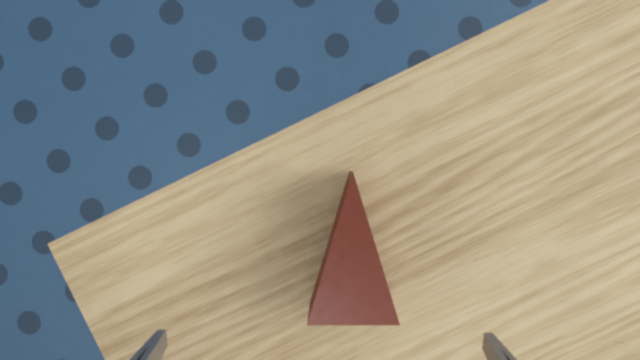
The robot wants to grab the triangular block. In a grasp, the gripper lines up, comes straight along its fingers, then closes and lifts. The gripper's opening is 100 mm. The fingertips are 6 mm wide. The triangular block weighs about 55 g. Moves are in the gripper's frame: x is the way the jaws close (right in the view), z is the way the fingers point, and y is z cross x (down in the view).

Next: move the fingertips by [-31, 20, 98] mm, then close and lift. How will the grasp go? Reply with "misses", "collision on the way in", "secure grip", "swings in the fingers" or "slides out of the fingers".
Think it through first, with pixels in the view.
Open fingertips: [171, 256] and [361, 257]
Their height above the table: 14 mm
Way in: a finger hits the triangular block at [365, 286].
Answer: collision on the way in
